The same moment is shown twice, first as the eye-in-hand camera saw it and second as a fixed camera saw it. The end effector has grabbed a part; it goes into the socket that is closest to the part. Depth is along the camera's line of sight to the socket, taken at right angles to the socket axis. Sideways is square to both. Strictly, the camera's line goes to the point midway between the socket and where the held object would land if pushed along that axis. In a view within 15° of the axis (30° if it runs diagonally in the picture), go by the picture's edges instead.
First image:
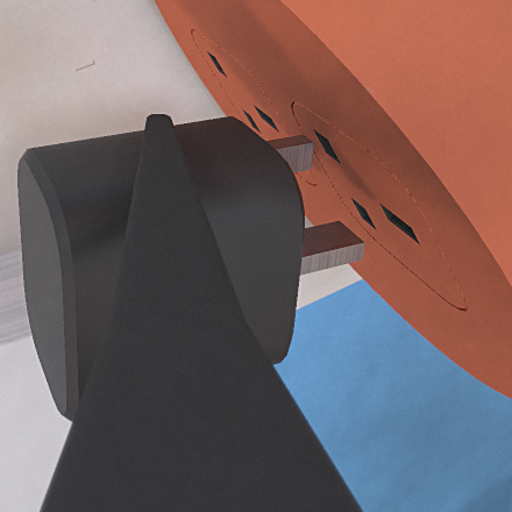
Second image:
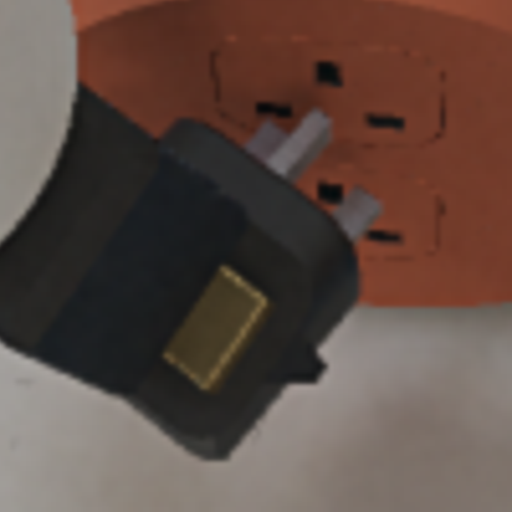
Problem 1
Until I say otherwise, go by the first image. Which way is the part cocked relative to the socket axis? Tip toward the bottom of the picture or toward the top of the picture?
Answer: Down

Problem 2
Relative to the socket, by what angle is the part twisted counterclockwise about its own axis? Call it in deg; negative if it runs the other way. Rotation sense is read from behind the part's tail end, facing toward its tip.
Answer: 0.0

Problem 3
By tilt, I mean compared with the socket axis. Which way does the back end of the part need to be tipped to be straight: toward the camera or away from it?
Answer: The back end needs to be tipped away from the camera.

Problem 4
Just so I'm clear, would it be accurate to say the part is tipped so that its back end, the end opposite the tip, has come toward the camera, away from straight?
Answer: Yes

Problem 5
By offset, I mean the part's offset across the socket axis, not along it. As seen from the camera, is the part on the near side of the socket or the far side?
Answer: far

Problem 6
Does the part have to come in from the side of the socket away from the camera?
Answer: Yes
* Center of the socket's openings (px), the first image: (374, 203)
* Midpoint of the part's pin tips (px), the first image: (329, 219)
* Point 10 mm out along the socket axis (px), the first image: (335, 234)
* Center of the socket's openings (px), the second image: (328, 92)
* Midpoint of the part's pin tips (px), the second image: (325, 141)
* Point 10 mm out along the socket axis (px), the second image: (324, 138)
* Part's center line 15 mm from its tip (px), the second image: (277, 196)
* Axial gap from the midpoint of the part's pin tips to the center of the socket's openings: 8.5 mm
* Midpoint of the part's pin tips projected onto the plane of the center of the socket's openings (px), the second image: (328, 102)
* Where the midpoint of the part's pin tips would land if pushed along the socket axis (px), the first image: (362, 194)

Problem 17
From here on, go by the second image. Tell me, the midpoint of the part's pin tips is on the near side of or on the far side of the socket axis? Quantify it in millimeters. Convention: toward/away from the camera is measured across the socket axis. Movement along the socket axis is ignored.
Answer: 3.9 mm to the far side

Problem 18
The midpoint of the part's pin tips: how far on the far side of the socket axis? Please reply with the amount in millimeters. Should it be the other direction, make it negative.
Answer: 3.9
